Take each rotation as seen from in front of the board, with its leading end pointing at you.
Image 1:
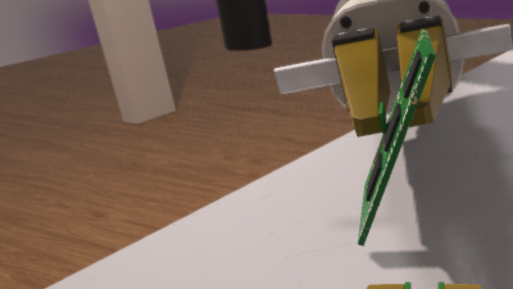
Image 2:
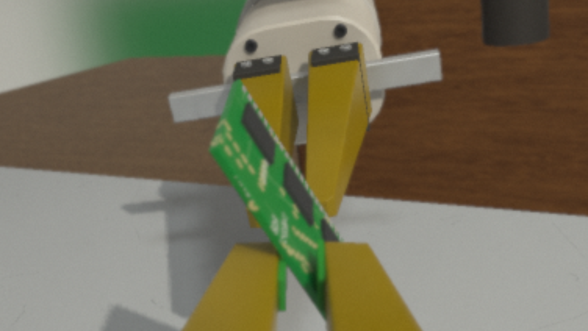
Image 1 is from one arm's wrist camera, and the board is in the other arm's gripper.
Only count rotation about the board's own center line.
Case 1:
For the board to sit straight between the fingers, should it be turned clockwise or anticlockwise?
anticlockwise
